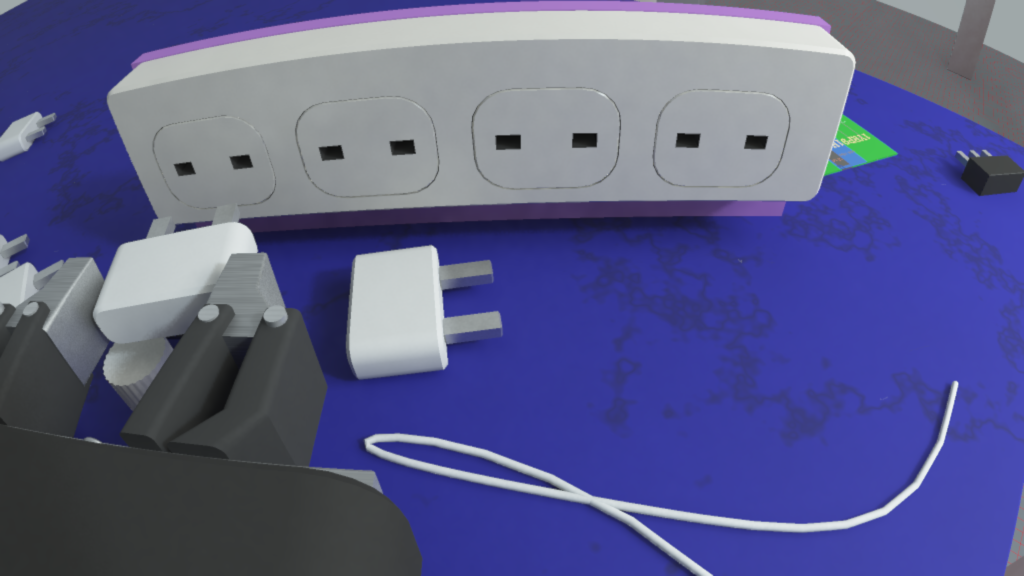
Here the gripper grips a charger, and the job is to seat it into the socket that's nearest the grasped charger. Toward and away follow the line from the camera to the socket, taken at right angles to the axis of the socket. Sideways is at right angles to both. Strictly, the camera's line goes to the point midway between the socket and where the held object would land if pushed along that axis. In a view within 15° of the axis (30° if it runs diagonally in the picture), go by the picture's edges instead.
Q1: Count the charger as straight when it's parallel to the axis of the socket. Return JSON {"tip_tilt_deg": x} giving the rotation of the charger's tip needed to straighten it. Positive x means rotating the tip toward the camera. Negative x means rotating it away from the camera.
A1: {"tip_tilt_deg": 9}
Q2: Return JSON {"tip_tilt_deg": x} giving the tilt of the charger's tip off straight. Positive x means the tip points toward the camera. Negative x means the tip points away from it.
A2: {"tip_tilt_deg": -9}
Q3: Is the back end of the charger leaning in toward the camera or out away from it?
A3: toward
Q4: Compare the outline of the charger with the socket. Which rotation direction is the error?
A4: Clockwise
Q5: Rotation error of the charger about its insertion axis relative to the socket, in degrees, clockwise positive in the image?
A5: +2
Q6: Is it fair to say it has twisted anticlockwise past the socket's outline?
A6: No
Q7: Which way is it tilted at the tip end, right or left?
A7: left
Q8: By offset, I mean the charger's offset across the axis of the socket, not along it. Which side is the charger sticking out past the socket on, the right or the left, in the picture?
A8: right
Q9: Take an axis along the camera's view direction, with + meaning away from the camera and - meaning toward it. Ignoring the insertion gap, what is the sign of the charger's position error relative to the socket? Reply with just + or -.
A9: +
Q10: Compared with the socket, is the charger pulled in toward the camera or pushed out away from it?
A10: Pushed out
